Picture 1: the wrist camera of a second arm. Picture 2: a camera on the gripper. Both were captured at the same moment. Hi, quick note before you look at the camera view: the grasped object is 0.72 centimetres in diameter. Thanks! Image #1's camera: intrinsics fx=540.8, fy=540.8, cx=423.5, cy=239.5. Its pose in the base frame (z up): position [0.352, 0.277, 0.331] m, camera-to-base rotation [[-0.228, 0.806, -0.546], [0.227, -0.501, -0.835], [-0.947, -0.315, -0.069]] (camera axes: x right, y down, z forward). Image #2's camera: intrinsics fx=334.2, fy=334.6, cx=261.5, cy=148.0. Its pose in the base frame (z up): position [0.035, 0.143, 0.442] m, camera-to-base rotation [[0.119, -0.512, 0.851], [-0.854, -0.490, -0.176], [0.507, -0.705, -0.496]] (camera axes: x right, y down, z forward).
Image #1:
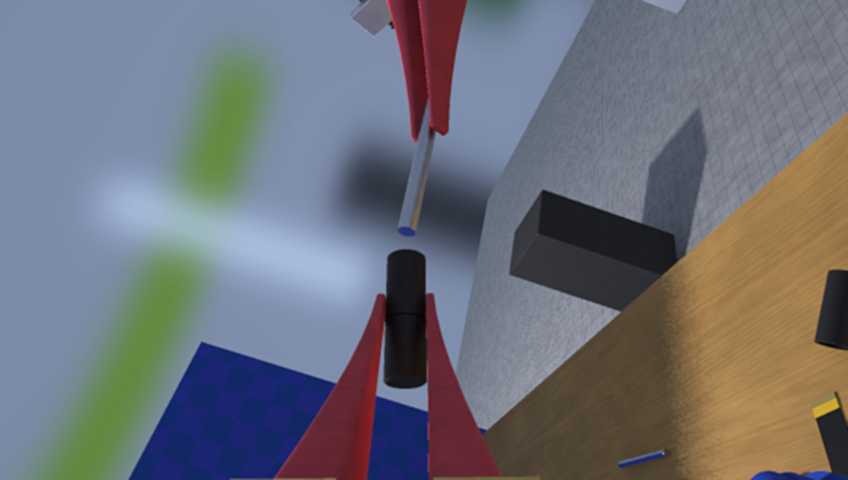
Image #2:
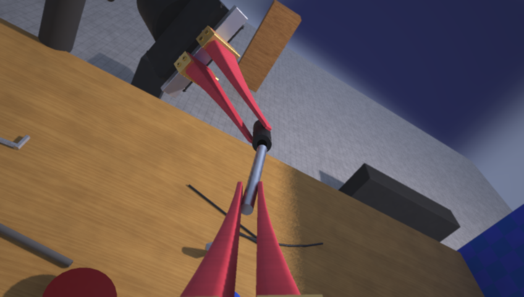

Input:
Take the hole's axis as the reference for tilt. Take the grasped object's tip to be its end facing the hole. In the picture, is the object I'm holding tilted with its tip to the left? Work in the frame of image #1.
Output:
Yes
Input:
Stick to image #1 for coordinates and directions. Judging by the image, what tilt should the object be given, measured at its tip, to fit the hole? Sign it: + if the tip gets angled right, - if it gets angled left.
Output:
9.9°
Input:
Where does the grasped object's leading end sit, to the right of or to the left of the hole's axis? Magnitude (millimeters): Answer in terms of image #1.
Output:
0.0 mm
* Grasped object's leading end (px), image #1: (406, 231)
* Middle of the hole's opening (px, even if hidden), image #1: (406, 258)
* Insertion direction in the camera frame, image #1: [0.01, 0.86, -0.51]
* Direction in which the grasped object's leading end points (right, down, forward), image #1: [-0.16, 0.85, -0.50]
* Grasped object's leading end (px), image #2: (262, 149)
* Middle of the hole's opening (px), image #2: (261, 144)
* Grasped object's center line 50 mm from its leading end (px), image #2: (252, 187)
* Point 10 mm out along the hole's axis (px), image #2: (262, 148)
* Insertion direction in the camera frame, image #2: [-0.01, -0.33, 0.95]
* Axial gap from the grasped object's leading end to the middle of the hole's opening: 11.7 mm
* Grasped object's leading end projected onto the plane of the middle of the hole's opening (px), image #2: (261, 144)
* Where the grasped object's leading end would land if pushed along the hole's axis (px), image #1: (406, 258)
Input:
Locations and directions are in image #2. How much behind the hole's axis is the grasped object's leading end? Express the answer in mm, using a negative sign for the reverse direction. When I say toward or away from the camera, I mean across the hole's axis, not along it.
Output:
0.0
